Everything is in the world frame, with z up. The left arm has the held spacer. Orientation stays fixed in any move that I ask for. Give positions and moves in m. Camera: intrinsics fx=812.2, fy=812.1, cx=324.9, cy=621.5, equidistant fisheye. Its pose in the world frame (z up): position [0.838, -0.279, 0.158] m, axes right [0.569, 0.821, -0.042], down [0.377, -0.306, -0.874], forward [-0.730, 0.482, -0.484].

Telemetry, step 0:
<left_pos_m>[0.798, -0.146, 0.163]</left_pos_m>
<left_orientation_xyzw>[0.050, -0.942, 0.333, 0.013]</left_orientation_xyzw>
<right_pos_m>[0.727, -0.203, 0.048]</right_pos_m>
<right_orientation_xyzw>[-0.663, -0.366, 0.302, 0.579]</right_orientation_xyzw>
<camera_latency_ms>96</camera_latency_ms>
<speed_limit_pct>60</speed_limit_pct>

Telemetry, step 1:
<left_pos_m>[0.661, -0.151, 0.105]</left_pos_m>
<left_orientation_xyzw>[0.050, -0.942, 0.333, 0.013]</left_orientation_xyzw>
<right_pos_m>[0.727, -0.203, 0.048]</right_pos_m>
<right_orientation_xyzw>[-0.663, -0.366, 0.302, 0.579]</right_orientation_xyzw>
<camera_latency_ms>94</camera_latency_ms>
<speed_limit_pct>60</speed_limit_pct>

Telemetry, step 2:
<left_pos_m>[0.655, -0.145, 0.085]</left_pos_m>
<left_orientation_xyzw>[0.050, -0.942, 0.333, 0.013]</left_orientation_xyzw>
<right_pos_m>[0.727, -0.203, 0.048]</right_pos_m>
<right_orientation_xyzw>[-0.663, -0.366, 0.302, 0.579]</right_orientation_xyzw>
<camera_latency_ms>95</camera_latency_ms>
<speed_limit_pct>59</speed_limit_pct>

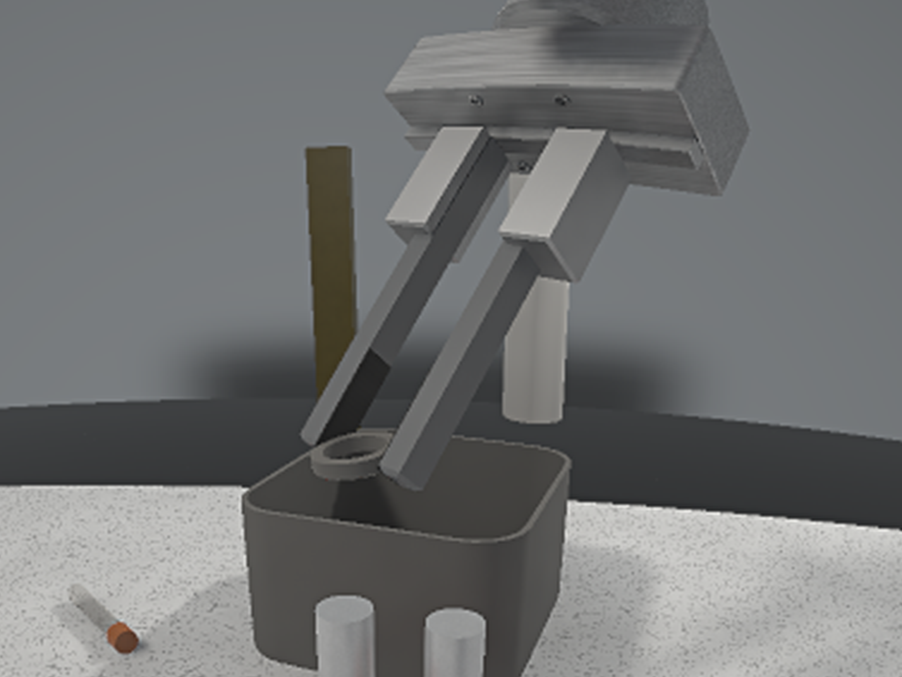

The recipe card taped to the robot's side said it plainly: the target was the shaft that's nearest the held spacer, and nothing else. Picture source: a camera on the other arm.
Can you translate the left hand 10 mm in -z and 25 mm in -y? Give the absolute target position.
[0.655, -0.170, 0.075]
